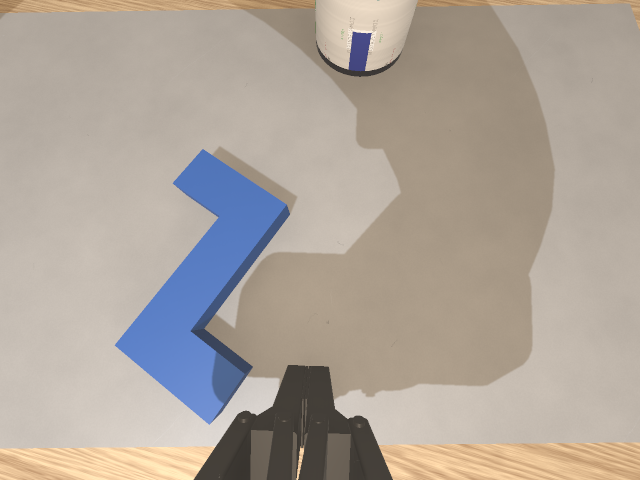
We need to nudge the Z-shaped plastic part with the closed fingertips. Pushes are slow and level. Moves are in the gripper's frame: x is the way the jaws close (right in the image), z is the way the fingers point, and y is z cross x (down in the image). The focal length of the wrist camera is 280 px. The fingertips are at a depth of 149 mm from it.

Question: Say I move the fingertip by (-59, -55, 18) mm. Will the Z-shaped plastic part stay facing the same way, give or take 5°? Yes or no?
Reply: Yes

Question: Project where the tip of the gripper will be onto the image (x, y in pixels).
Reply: (211, 273)
